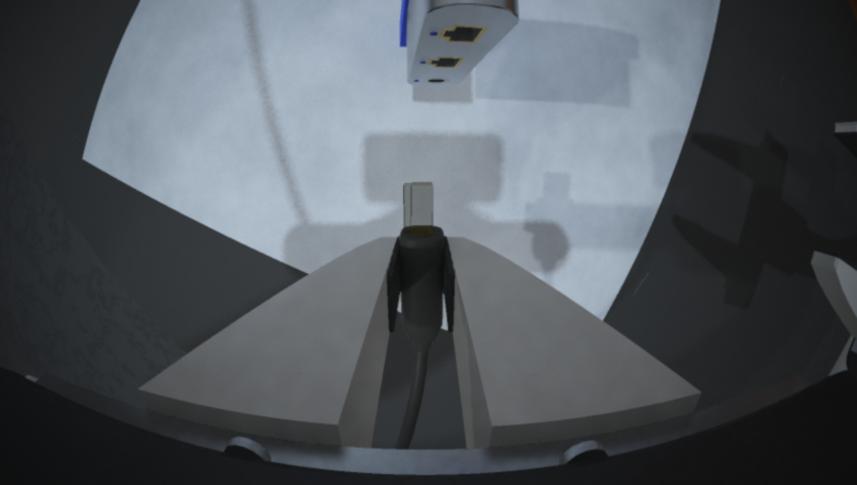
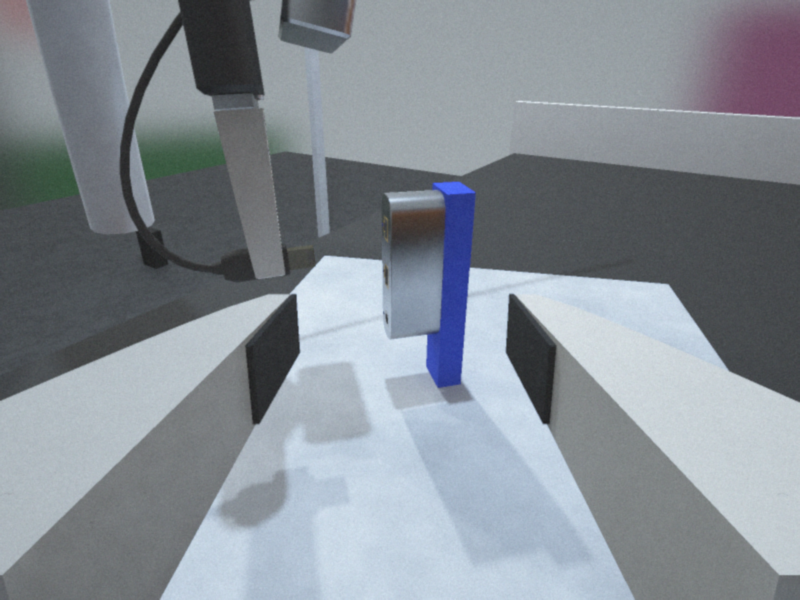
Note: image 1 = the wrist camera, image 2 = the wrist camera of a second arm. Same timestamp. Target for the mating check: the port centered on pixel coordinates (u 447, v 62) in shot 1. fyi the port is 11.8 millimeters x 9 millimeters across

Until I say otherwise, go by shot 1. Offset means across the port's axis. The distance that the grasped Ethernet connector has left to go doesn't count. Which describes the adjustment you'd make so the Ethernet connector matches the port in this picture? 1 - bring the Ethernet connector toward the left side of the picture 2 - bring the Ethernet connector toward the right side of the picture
2

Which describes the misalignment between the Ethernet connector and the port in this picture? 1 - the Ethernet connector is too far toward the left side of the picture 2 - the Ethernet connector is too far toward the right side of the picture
1

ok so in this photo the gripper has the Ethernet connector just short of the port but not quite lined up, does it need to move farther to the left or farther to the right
farther to the right

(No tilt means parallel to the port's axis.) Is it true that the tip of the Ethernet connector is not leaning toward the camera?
No

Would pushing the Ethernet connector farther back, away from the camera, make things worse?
No

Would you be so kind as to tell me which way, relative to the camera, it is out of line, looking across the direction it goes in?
Toward the camera

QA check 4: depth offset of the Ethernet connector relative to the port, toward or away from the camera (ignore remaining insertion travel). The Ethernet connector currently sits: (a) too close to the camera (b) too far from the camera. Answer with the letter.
a
